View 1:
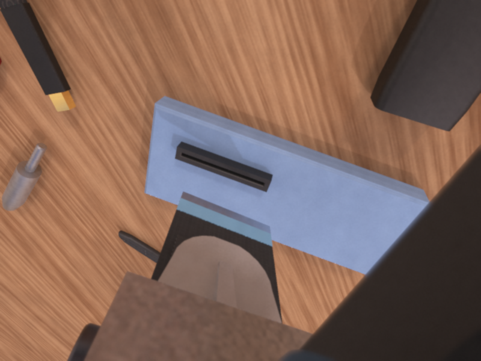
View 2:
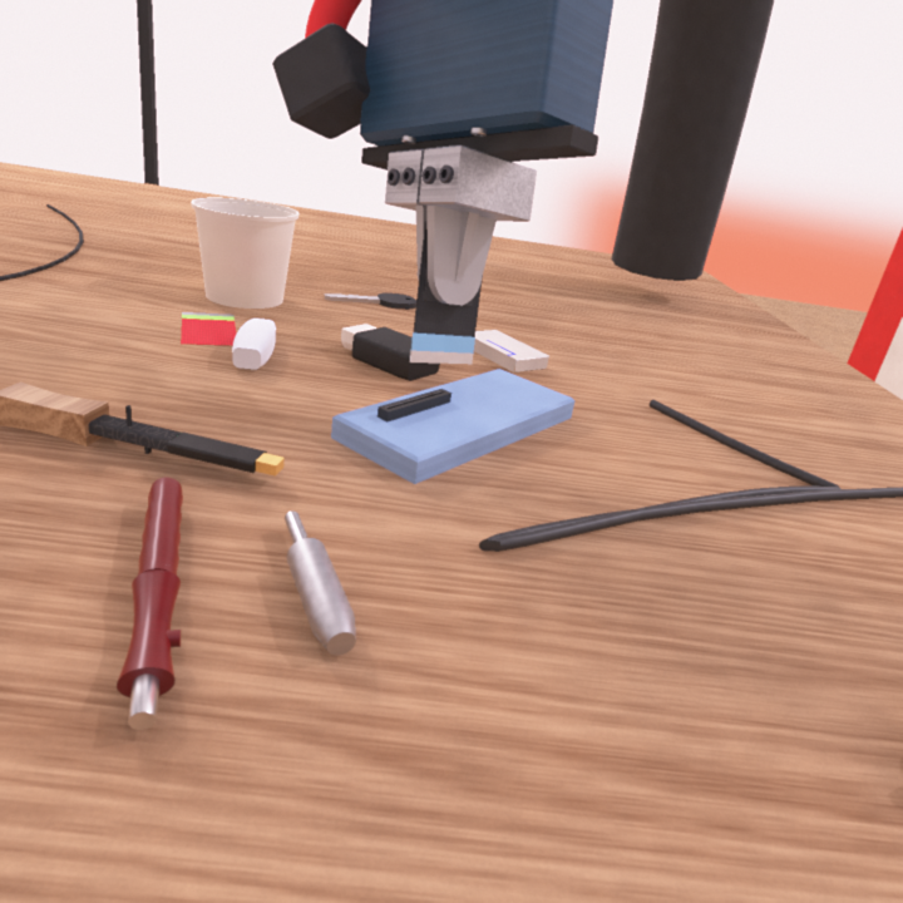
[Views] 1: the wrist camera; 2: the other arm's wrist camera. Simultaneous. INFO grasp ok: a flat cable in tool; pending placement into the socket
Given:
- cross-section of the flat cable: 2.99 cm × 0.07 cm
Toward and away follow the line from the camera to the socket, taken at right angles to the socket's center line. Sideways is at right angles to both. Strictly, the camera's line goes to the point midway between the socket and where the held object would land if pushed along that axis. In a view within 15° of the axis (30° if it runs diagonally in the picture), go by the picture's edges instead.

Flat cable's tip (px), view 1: [227, 210]
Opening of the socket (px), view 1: [222, 169]
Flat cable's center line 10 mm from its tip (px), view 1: [225, 229]
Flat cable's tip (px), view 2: [442, 363]
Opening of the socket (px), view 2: [416, 399]
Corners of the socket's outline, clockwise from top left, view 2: [385, 407], [442, 390], [444, 392], [388, 408]
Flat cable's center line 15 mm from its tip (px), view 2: [446, 321]
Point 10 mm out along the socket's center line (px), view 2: [419, 373]
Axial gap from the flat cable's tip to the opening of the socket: 14 mm
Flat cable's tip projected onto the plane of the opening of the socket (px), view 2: [436, 399]
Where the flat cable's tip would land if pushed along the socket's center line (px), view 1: [237, 185]
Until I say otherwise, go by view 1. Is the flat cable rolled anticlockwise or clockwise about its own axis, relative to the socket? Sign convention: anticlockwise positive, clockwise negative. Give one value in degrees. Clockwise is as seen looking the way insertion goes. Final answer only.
-9
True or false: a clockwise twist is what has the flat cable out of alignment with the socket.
True
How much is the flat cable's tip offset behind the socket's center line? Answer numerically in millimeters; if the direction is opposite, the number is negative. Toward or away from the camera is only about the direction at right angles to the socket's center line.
3
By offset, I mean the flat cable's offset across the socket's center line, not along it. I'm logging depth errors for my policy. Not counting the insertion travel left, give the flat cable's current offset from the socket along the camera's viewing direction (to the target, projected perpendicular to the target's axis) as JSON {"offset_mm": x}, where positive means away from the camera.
{"offset_mm": 3}
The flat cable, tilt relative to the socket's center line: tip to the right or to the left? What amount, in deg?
Left, 8°
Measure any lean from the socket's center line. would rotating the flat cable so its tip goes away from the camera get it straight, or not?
no
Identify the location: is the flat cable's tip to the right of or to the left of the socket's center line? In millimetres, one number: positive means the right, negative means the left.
7
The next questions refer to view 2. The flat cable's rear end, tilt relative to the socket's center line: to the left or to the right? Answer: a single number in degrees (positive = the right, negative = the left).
-1
